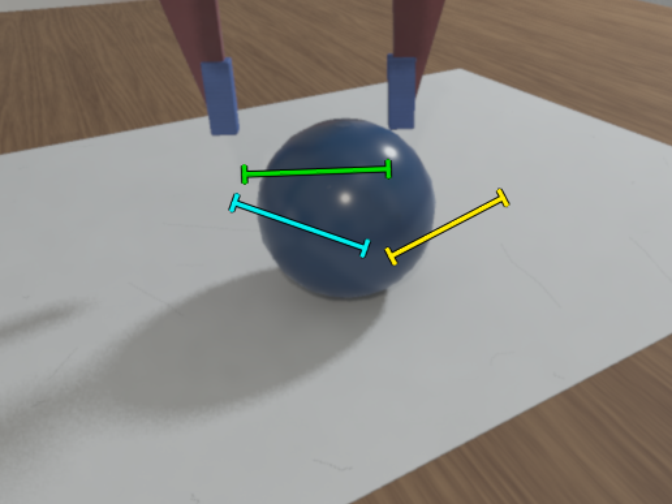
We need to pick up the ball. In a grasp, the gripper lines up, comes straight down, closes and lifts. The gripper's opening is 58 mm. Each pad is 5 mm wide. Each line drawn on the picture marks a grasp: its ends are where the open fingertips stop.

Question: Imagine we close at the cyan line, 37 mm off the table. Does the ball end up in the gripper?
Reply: No
